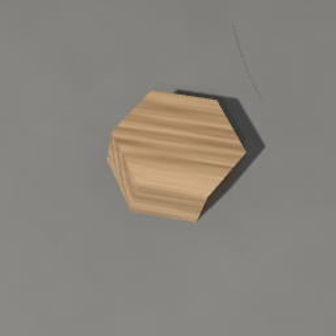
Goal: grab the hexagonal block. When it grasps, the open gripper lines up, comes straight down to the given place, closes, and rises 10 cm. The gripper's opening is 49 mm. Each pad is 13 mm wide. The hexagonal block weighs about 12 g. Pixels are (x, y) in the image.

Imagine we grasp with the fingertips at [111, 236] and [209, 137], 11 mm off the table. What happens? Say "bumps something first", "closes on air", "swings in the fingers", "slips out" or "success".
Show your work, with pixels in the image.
Way in: a finger hits the hexagonal block at [226, 138].
Answer: bumps something first
